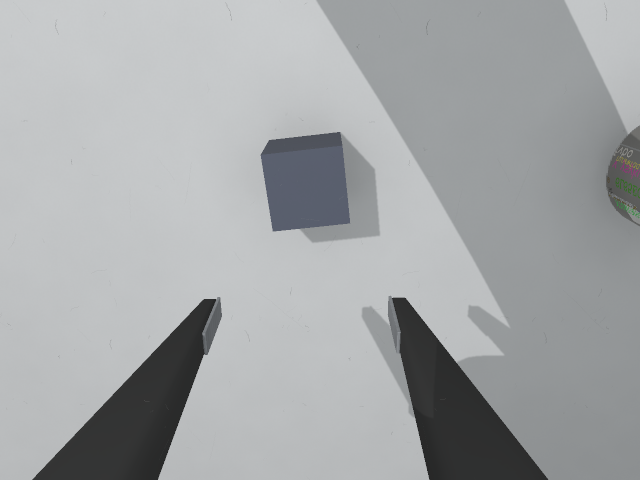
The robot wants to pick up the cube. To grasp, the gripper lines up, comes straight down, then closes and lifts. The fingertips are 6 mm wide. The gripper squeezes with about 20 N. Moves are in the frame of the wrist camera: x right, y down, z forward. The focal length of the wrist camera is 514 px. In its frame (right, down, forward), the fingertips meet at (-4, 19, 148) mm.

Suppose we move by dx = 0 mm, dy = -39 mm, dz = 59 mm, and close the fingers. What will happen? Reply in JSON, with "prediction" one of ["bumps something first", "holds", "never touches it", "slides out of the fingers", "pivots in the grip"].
{"prediction": "never touches it"}
